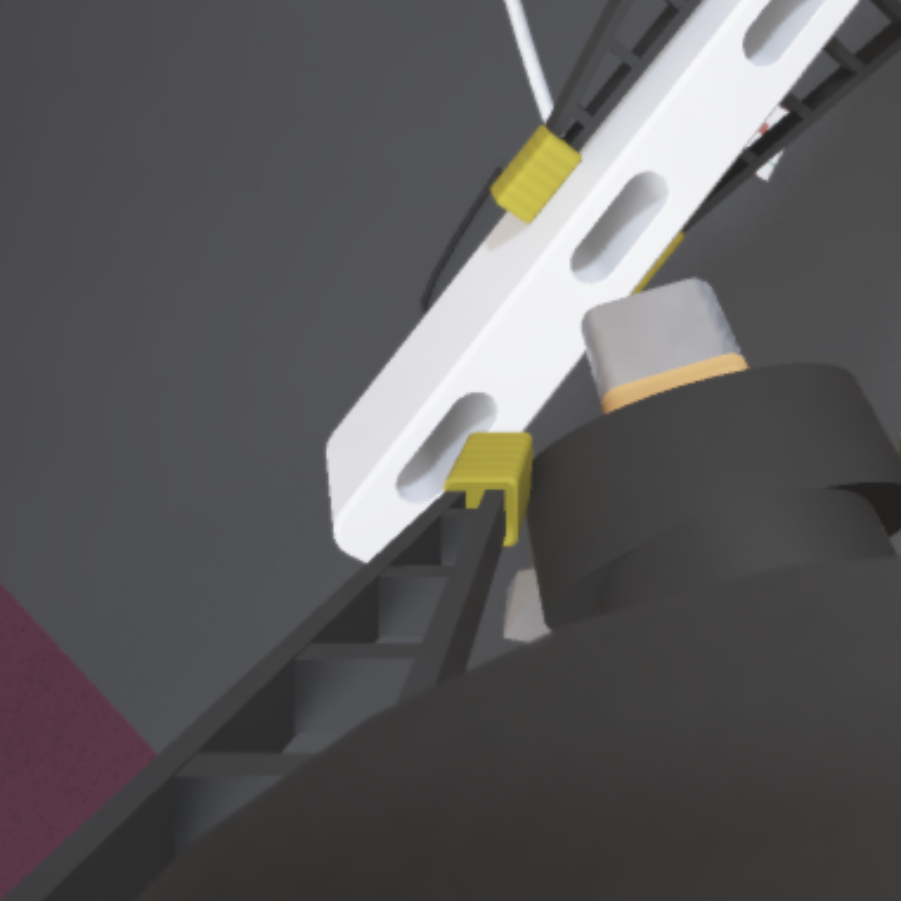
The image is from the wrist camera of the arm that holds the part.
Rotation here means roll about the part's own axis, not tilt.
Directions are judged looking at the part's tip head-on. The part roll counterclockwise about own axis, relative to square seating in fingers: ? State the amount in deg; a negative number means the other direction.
-8
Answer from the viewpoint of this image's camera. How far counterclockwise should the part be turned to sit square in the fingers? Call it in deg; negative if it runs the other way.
-8
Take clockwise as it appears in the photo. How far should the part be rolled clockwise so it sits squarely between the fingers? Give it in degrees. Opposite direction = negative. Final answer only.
8
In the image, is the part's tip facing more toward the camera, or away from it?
Away
